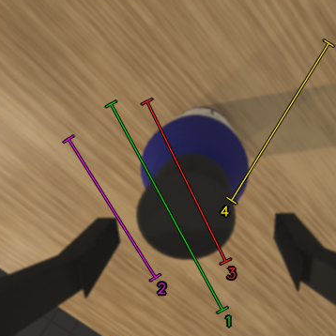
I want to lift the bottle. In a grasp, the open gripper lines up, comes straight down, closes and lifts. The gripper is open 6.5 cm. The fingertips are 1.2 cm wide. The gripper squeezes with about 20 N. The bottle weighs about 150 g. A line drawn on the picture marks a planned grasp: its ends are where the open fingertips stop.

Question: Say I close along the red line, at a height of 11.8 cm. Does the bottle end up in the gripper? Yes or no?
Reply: Yes
